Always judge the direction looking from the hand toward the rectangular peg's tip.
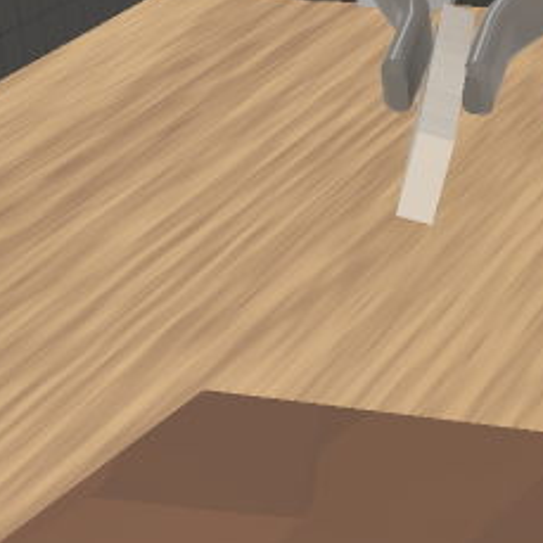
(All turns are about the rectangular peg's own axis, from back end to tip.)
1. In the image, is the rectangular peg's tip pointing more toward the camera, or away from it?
Toward

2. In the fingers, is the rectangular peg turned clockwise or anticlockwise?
Anticlockwise

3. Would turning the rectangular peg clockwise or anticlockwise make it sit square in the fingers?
Clockwise
